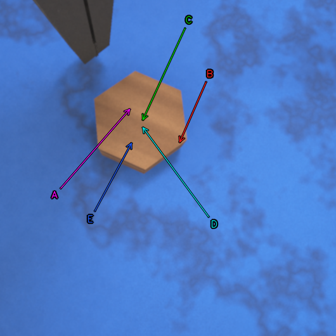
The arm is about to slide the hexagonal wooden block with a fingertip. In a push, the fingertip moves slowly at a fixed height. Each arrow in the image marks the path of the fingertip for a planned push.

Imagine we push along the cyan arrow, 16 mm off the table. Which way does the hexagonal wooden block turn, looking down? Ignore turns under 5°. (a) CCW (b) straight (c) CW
b
